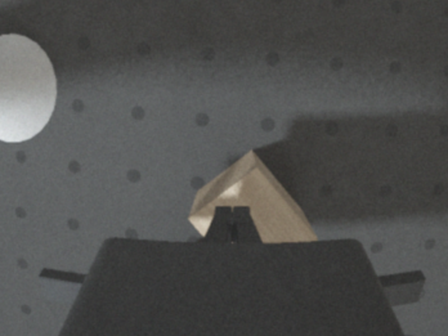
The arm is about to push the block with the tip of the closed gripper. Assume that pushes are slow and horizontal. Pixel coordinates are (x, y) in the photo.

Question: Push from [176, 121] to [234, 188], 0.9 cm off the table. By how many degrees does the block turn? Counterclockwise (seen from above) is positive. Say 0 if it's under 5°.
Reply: 0
